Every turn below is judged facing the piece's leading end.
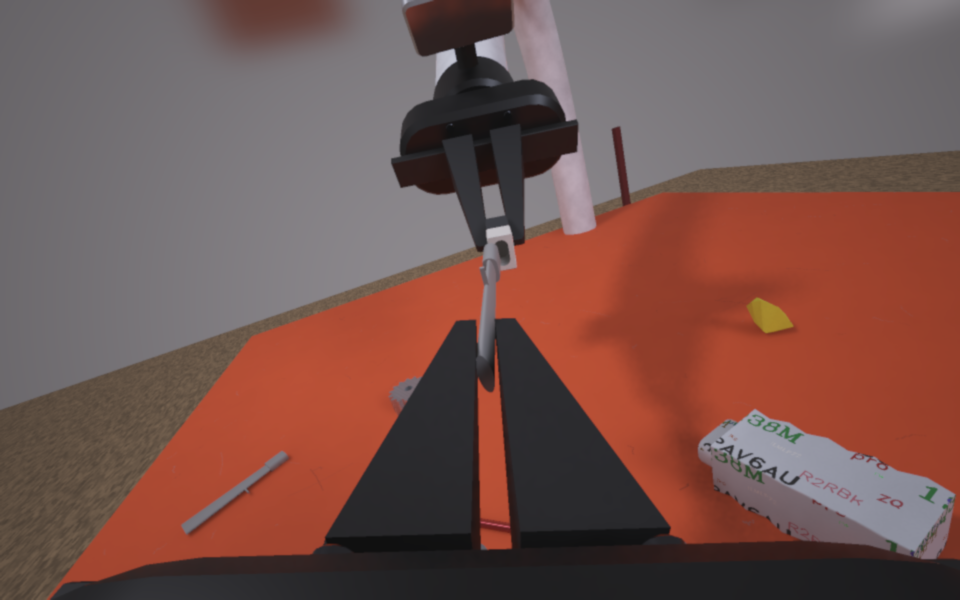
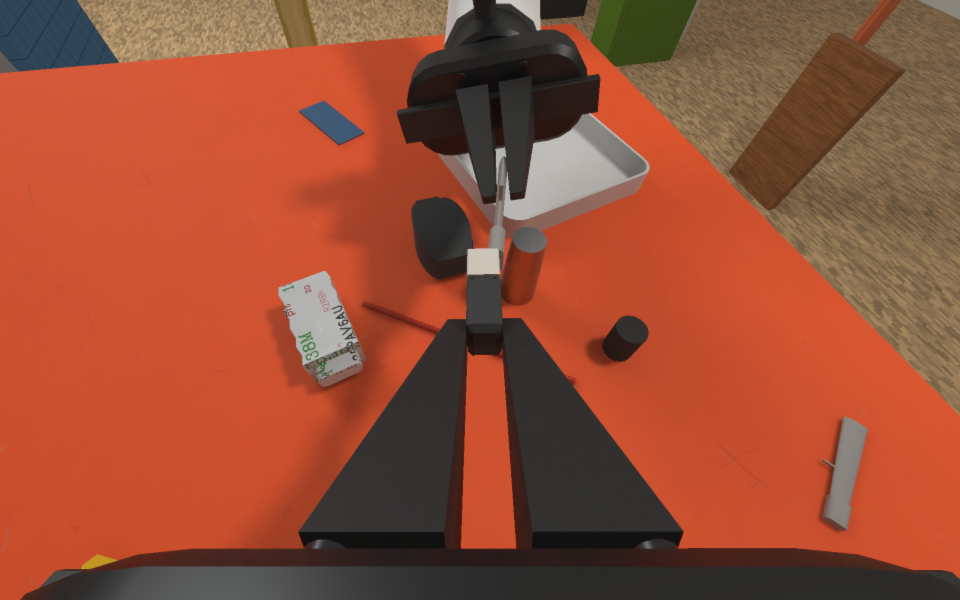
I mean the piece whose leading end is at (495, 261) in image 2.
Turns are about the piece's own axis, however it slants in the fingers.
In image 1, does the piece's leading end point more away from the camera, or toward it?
away

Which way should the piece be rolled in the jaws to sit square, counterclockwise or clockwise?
counterclockwise

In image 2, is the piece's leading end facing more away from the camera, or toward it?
toward
